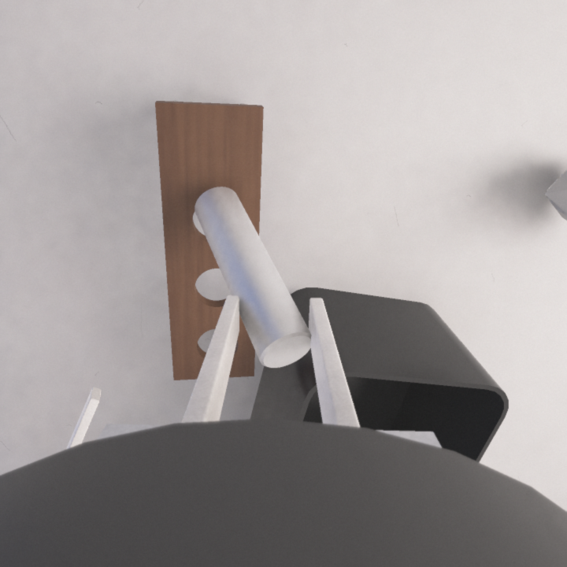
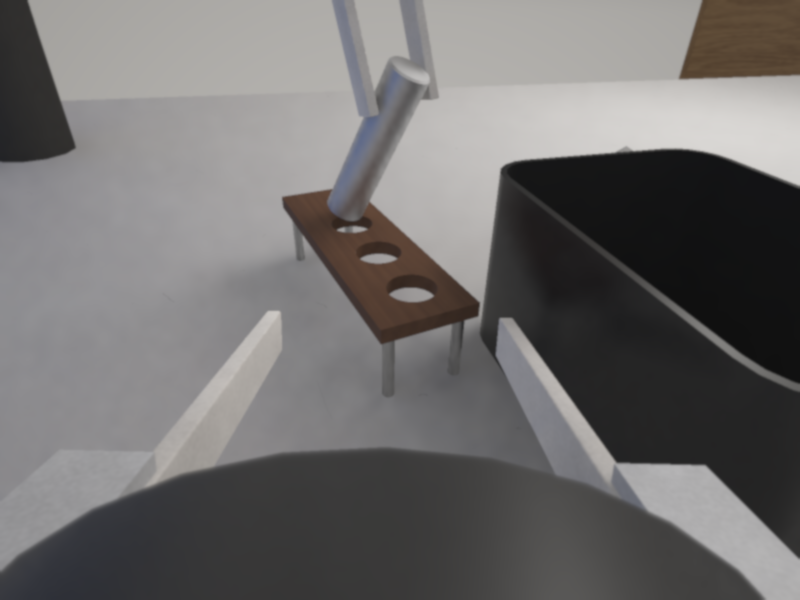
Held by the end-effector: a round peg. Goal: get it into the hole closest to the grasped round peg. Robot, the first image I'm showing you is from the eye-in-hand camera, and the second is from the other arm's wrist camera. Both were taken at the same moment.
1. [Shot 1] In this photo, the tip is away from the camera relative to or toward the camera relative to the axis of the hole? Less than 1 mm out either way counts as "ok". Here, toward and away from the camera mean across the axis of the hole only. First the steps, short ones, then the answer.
Shot 1: tip at (216, 204), hole at (216, 221)
Shot 2: tip at (344, 208), hole at (351, 223)
Let g be the gap along the axis, d the offset away from shot 1's camera, and s the offset to the right in shot 1
s ≈ 0.5 mm
In shot 1 it looks -7.4 mm out along the axis: 0.34 g + 0.94 d = -7.4
In shot 2 it looks 7.4 mm out along the axis: 0.91 g - 0.39 d + 0.17 s = 7.4
Solving: g = 4.0 mm, d = -9.3 mm
Answer: Toward

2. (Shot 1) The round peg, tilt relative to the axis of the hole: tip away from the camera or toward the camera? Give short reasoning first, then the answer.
Tip at (216, 204)
50 mm back along its center line: (258, 291)
If it were straight, that would be at (219, 251)
The difference has a component of 49.5 px away from the camera
At about 2.63 px/mm, that's 49.5 / 2.63 = 18.8 mm
Its tail end leans asin(18.8 / 50) = 22° that way, so its tip points toward the camera
Answer: Toward

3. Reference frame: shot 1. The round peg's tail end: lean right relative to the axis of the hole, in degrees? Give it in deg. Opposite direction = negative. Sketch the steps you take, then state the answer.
Tip at (216, 204)
50 mm back along its center line: (258, 291)
If it were straight, that would be at (219, 251)
The difference has a component of 37.7 px right
At about 2.94 px/mm, that's 37.7 / 2.94 = 12.8 mm
Its tail end leans asin(12.8 / 50) = 15° that way, so its tip points left
Answer: 15
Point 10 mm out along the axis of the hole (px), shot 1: (216, 230)
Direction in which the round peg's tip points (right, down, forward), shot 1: [-0.39, -0.73, 0.57]
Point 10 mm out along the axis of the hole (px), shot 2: (351, 204)
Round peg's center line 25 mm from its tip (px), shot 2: (363, 169)
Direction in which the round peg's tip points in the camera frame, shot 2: [-0.42, 0.62, 0.66]
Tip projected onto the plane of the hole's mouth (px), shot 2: (345, 216)
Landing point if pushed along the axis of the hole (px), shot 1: (216, 201)
